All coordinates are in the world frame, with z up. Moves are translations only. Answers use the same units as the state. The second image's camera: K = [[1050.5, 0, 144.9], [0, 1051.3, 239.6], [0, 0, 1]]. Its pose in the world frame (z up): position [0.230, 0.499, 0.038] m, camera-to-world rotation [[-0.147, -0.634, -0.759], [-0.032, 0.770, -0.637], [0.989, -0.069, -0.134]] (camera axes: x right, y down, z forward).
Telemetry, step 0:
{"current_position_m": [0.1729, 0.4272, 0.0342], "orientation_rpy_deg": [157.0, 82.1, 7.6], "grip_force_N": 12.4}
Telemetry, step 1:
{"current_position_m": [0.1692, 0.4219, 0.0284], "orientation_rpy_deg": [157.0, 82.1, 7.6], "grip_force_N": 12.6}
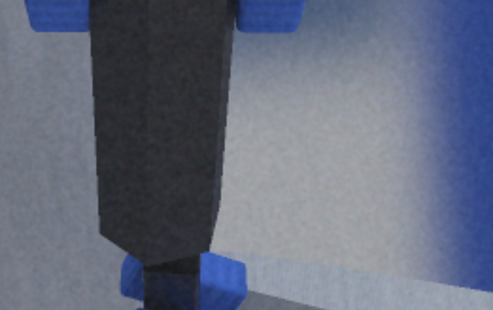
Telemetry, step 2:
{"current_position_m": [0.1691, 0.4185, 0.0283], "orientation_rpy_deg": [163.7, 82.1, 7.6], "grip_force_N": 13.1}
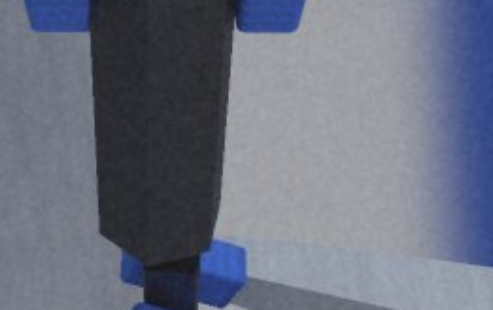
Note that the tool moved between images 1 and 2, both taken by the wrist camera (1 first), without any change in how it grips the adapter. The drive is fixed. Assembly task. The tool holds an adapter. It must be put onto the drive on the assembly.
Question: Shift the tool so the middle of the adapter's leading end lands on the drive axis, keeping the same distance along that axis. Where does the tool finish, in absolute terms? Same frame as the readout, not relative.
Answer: [0.1689, 0.4189, 0.0297]
